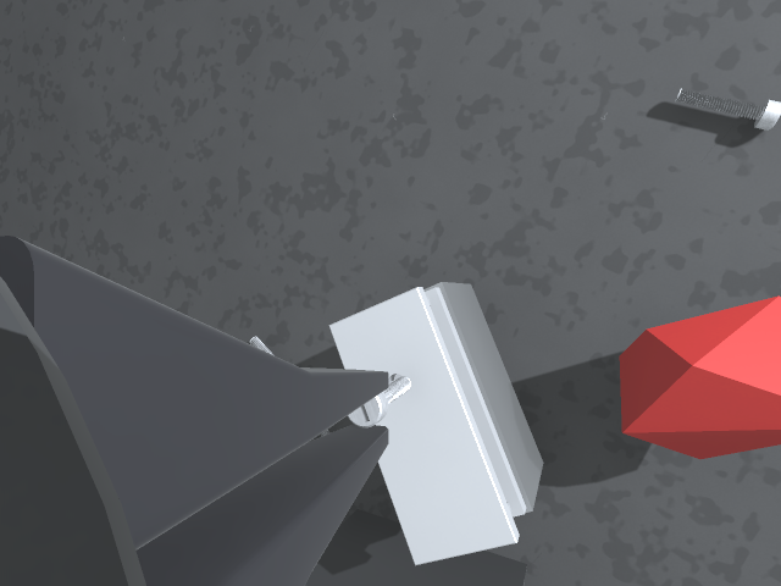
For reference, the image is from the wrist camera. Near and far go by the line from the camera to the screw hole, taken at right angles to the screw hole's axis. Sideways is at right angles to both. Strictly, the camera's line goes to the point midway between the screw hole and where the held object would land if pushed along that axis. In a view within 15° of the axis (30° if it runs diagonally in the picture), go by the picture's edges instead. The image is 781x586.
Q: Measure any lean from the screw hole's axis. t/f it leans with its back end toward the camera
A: true
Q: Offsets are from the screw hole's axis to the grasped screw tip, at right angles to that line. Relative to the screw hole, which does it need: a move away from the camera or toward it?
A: away
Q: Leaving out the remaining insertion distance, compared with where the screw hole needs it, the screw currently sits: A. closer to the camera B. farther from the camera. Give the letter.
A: A
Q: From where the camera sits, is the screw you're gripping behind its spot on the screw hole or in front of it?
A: In front
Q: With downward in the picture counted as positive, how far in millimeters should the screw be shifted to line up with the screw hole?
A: -1.3 mm
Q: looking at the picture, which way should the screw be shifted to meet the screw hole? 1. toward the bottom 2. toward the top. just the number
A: 2
